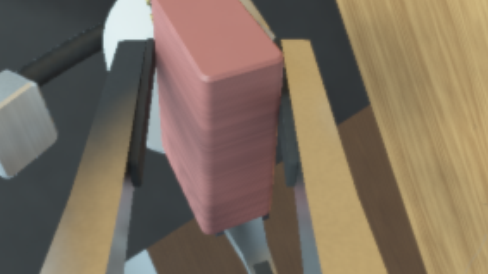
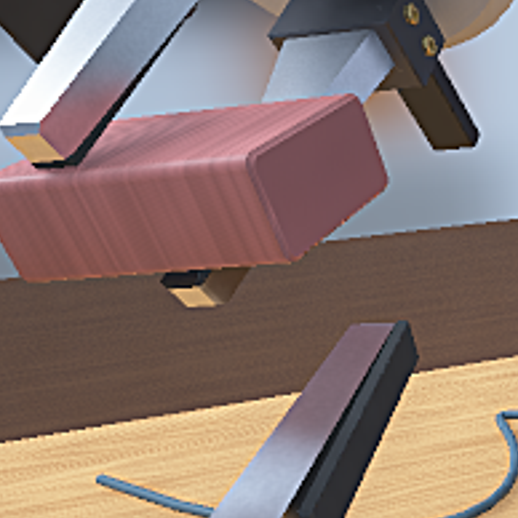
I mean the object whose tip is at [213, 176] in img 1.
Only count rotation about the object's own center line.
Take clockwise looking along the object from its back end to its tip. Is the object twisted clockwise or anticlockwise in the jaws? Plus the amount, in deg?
23° anticlockwise

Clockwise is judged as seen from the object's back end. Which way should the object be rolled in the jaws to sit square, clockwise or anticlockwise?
Clockwise

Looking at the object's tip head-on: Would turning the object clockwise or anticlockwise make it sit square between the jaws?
Anticlockwise

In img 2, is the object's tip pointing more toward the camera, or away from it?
Toward

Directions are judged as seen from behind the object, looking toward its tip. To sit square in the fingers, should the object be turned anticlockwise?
No
